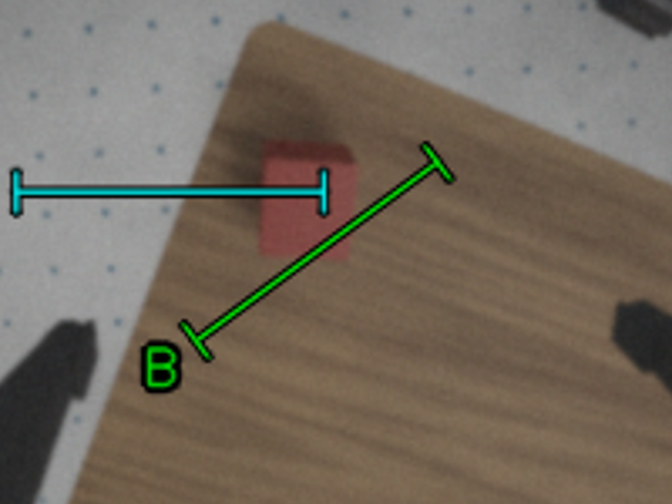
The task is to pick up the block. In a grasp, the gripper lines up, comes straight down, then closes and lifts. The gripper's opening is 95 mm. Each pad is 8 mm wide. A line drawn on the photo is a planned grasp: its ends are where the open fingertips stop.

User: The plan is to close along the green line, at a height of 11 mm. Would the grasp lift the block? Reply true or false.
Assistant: false
